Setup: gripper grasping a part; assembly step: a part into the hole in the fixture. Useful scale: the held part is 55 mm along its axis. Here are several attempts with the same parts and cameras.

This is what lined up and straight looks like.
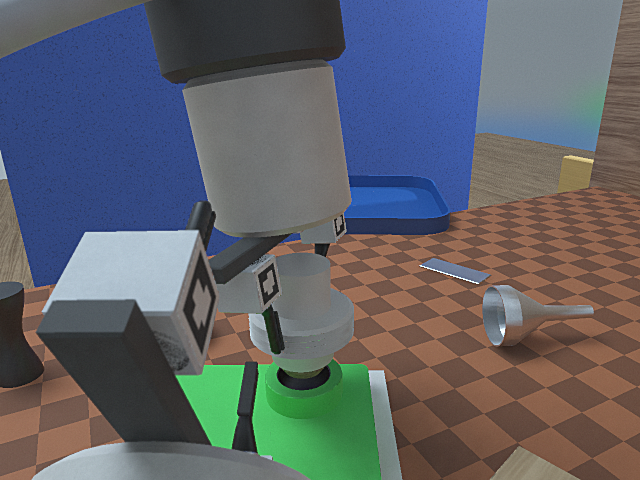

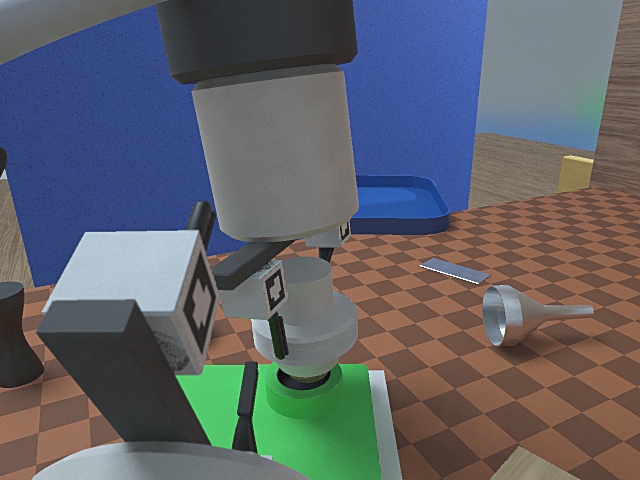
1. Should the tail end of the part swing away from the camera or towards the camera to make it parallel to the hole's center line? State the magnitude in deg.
1.7° away
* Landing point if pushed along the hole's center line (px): [309, 374]

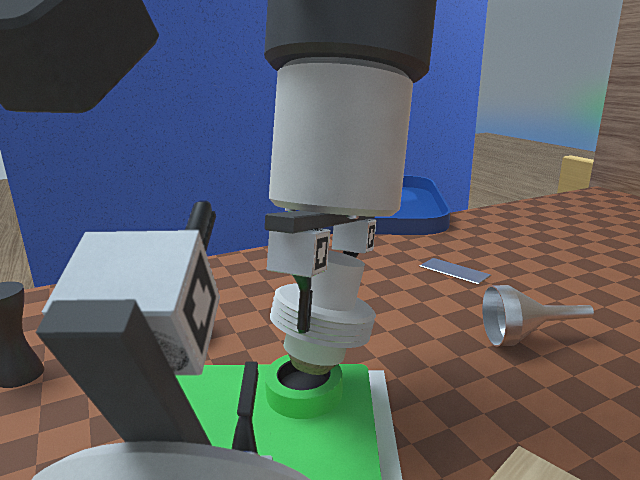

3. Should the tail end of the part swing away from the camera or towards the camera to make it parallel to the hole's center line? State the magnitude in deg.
9.6° towards
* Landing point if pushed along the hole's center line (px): [310, 374]

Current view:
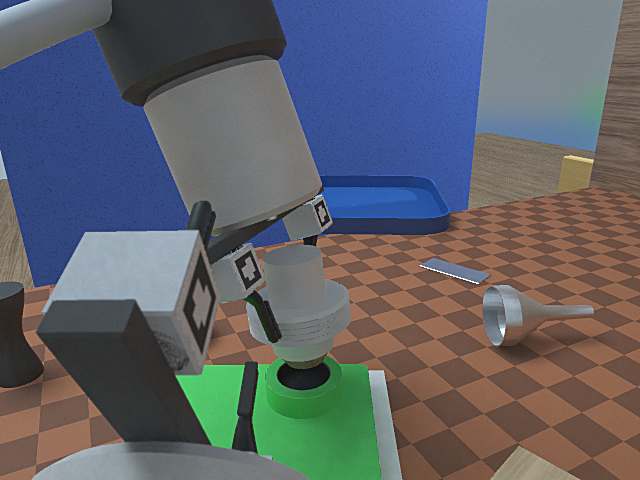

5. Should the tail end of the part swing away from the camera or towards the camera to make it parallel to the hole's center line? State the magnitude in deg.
2.9° towards
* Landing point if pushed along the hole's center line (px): [305, 368]

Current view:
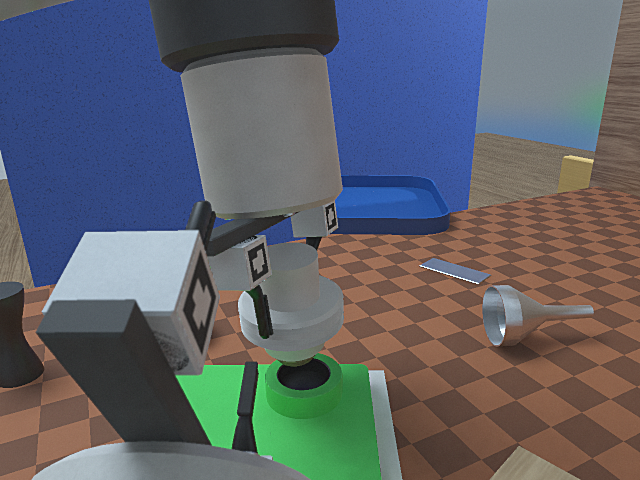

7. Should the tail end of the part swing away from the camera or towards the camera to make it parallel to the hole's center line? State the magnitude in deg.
4.8° away
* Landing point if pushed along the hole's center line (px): [296, 367]

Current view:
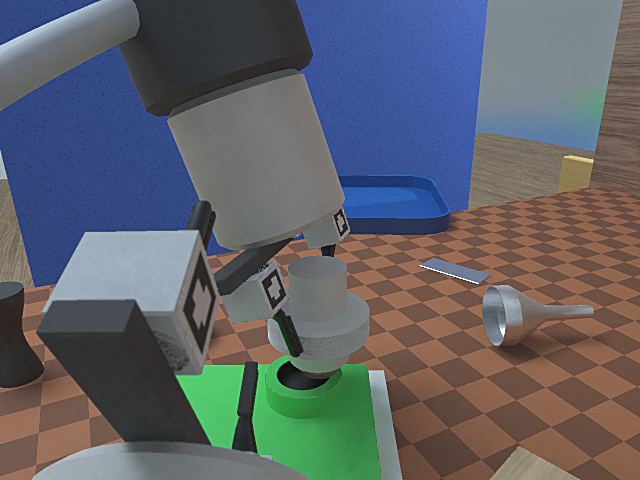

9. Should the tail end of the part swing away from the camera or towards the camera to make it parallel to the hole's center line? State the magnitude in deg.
0.0°
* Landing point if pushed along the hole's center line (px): [319, 367]

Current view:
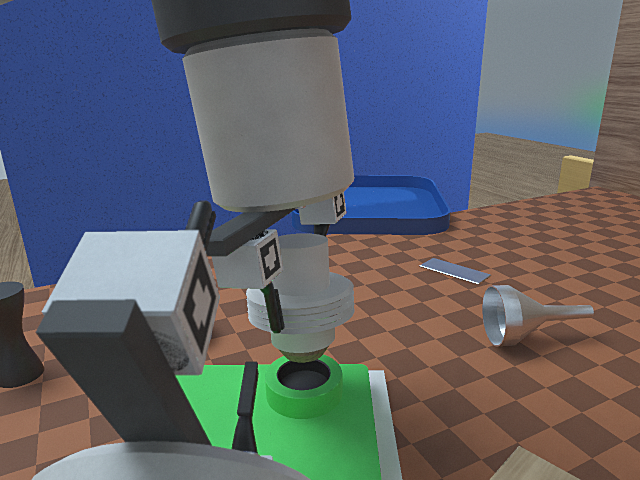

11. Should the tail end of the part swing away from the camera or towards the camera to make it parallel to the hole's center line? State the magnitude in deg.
6.6° towards
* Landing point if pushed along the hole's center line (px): [305, 378]

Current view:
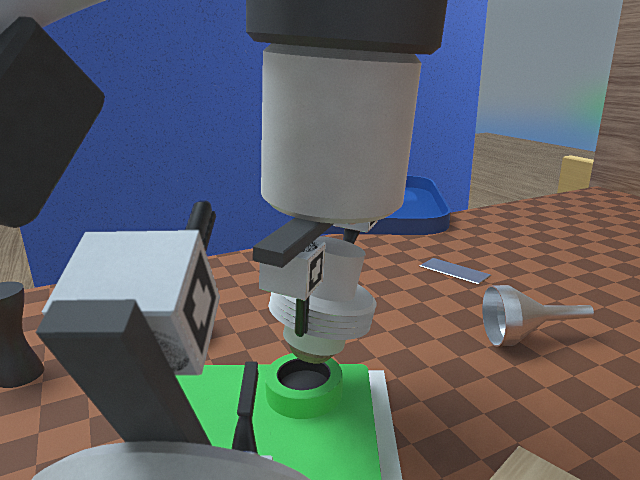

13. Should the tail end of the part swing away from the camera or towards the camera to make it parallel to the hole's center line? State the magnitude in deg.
4.3° towards
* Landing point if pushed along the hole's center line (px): [310, 373]
